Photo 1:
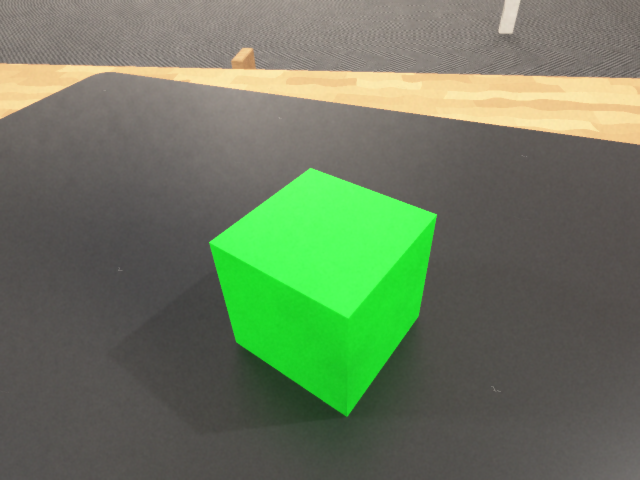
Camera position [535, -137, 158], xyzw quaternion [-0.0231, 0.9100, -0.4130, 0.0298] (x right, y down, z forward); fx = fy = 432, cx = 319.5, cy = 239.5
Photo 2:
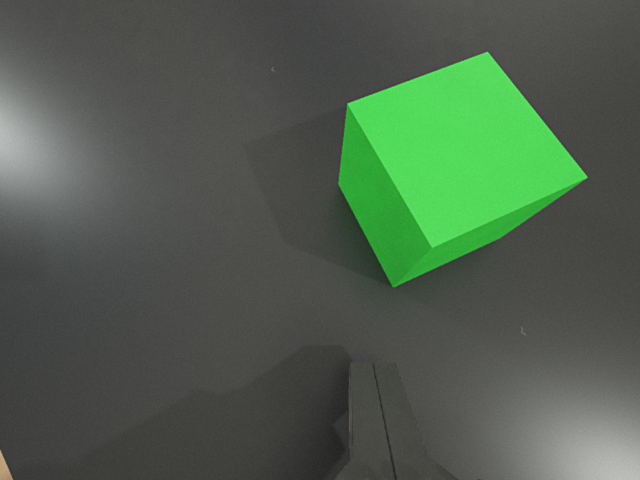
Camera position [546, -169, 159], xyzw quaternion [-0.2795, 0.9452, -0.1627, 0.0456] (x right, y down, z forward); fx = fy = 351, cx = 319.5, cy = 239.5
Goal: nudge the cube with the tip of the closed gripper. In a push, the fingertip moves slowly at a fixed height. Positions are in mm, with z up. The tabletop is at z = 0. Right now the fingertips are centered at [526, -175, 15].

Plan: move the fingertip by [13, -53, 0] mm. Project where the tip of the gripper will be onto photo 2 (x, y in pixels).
[407, 253]

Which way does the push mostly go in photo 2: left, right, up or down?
up

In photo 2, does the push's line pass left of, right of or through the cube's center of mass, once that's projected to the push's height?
Through it

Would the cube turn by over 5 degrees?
No
